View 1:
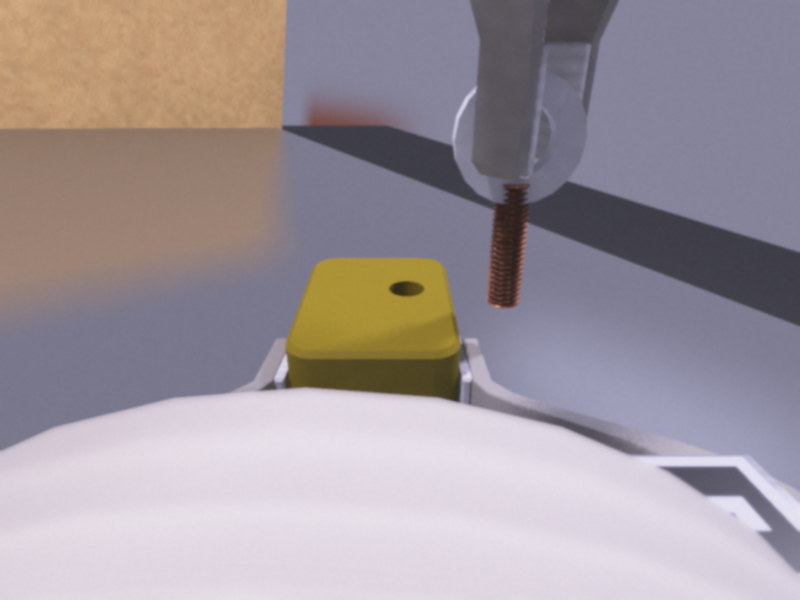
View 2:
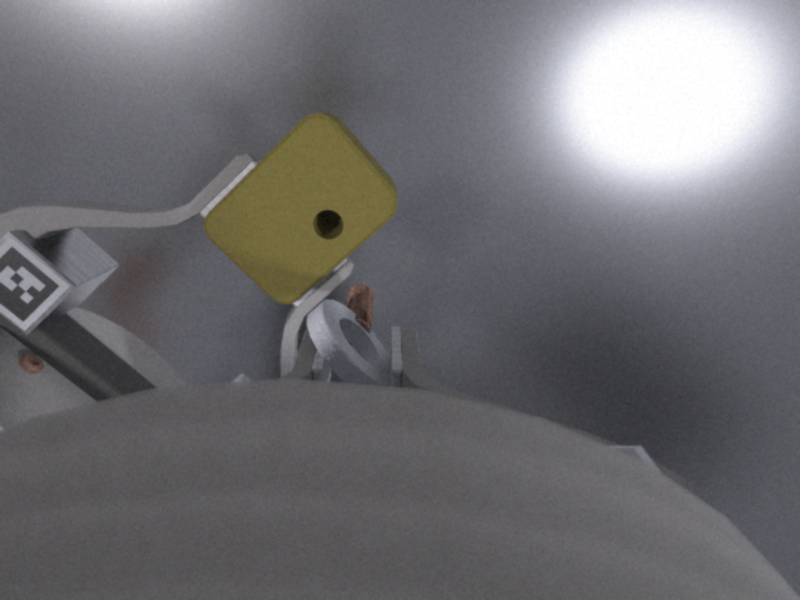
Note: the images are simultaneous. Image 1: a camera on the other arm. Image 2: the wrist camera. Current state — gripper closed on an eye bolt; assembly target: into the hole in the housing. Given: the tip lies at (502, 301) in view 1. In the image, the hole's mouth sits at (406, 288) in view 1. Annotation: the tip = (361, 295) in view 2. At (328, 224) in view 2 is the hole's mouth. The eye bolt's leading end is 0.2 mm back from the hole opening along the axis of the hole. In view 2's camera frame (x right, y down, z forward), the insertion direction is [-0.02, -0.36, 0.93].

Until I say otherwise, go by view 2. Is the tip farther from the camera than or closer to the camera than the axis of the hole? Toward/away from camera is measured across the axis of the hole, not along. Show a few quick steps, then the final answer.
View 2: tip at (361, 295), hole at (328, 224)
View 1: tip at (502, 301), hole at (406, 288)
Let g be the gap along the axis, d the offset away from view 2's camera, and s the offset to the right in view 2
s ≈ 11.5 mm
In view 2 it looks 11.2 mm out along the axis: 0.24 g + 0.95 d - 0.2 s = 11.2
In view 1 it looks -2.3 mm out along the axis: 0.9 g - 0.36 d + 0.24 s = -2.3
Solving: g = 0.1 mm, d = 14.2 mm
Answer: farther
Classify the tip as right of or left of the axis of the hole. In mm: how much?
right, 11.5 mm
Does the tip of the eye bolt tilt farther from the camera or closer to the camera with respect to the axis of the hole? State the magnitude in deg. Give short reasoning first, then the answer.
If it were straight, the eye bolt would be seen about 20° from end-on
It's seen about 20° from end-on
Its tail end leans 20 - 20 = 0°
Answer: 0 degrees
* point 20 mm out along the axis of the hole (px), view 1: (407, 184)
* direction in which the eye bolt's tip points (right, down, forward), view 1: [0.01, 0.89, 0.46]
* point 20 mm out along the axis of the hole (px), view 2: (317, 247)
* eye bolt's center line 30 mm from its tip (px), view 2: (352, 350)
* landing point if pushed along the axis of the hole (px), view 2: (361, 294)
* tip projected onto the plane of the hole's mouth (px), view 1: (502, 302)
